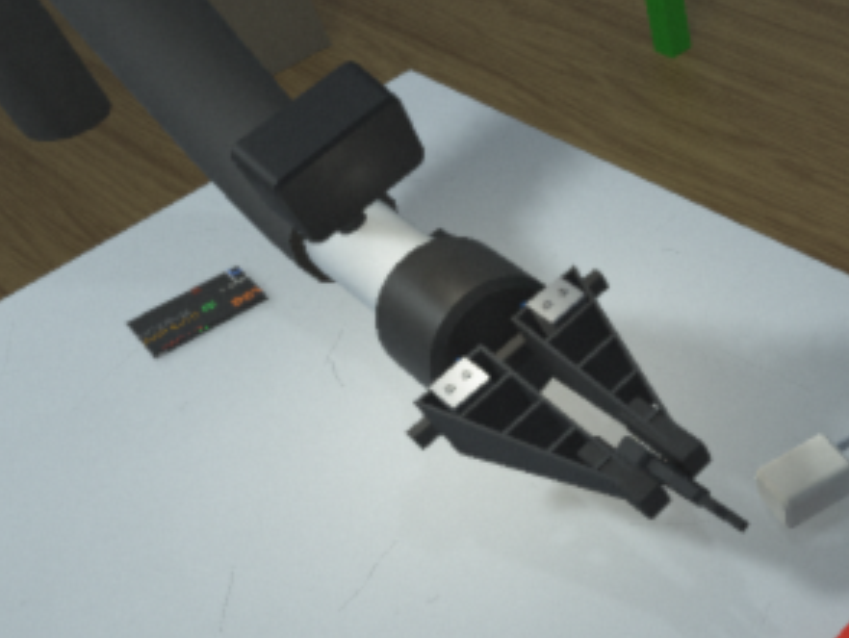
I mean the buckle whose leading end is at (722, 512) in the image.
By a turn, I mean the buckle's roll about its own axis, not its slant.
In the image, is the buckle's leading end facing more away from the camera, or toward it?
toward

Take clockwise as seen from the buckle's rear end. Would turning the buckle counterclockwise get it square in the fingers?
yes
